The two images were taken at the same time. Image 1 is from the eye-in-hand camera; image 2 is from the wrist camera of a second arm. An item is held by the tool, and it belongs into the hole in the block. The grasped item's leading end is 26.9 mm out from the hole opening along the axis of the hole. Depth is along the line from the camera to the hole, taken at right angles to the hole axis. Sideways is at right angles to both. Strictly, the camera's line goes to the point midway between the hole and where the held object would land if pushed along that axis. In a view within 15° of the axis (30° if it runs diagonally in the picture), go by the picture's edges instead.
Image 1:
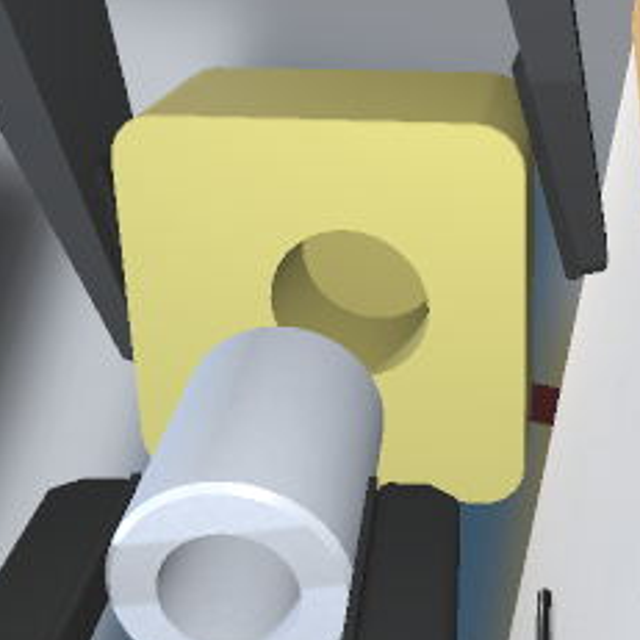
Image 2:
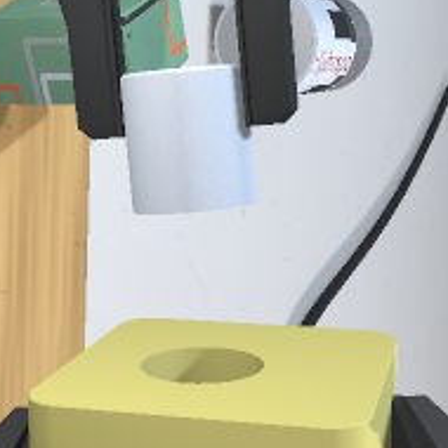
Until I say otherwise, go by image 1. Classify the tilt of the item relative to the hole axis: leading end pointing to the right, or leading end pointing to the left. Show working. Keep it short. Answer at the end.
Leading end at (284, 414)
20 mm back along its center line: (233, 577)
If it were straight, that would be at (209, 570)
The difference has a component of 24.9 px to the right
At about 12.67 px/mm, that's 24.9 / 12.67 = 2.0 mm
Its tail end leans asin(2.0 / 20) = 6° that way, so its leading end points to the left
Final answer: left
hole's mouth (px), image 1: (348, 304)
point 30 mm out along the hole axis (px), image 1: (276, 461)
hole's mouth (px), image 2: (202, 364)
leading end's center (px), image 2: (195, 206)
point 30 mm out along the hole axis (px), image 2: (200, 184)
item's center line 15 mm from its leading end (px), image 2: (186, 111)
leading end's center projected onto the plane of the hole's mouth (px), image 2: (197, 369)
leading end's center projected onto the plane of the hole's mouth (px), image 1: (347, 283)
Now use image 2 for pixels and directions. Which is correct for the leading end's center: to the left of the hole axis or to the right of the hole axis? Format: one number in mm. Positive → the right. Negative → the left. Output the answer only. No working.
-0.8
